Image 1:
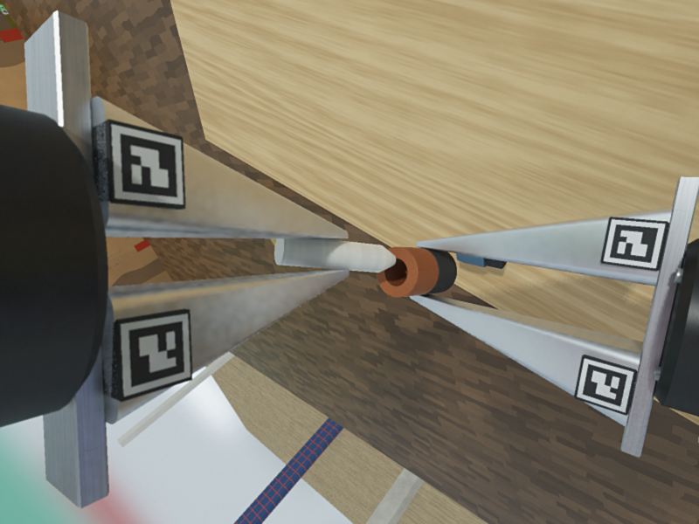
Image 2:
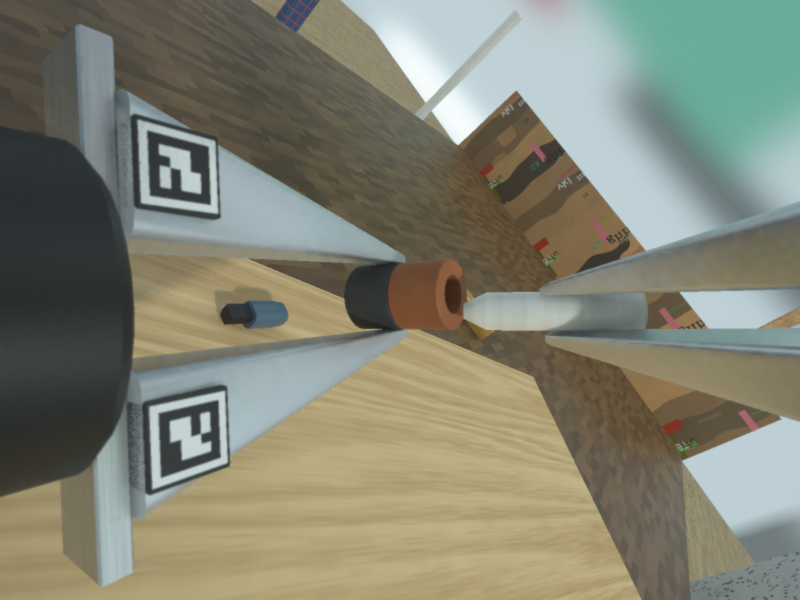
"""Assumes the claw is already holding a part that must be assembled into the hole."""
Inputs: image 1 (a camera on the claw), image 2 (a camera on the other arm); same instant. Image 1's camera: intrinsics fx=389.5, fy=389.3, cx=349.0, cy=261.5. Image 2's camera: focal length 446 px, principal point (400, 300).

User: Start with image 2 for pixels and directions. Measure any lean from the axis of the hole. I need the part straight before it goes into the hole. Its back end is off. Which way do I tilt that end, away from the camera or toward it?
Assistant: Toward the camera.
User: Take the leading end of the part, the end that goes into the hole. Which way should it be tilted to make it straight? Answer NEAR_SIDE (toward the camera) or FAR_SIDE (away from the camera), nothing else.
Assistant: FAR_SIDE
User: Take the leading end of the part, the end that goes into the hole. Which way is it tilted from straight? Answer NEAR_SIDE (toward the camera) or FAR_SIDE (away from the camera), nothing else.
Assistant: NEAR_SIDE
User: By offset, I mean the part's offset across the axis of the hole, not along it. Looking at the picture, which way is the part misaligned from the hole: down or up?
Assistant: Down
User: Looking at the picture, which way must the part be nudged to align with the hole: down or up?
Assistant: Up
